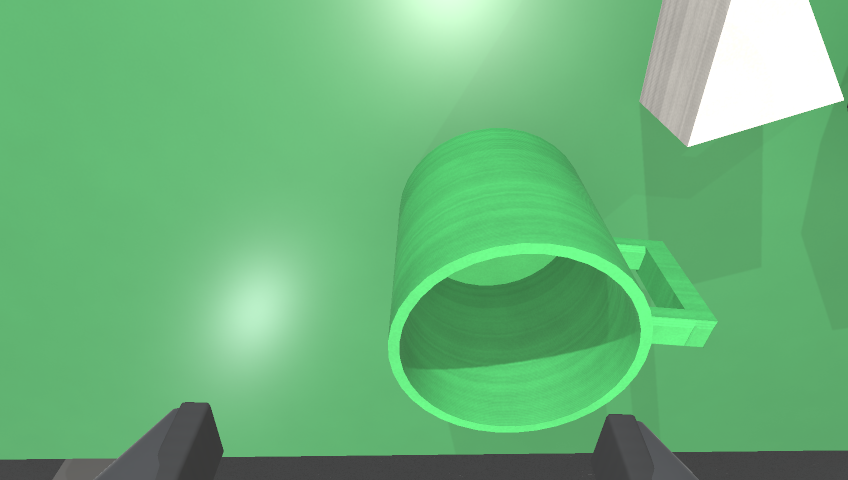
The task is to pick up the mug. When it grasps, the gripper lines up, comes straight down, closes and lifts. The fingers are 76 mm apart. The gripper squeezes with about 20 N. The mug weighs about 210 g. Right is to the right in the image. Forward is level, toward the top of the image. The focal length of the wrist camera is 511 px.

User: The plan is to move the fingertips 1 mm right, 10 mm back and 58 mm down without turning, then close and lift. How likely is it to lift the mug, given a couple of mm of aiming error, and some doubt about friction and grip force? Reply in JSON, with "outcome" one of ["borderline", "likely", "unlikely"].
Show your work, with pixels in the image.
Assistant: Open fingertips: (295, 285) and (543, 293)
Their height above the table: 71 mm
Way in: clear.
The fingers overlap it by 10 mm from their tips.
Width at the pads: 9 mm
Once gripped, the pads press on it about 5° from head-on.
Weight: about 210 g
Center of mass: (515, 261), 44 mm horizontally from the middle of where it's gripped
The pads can hold that.
Answer: {"outcome": "likely"}
